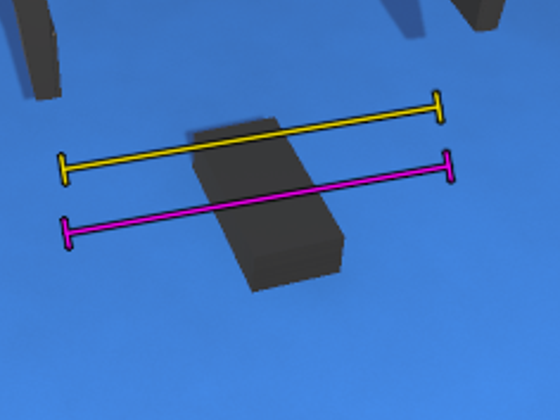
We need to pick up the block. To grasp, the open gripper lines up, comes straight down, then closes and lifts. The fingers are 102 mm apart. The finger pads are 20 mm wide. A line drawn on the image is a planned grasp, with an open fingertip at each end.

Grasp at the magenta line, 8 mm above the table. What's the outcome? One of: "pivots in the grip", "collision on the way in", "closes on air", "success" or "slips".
success
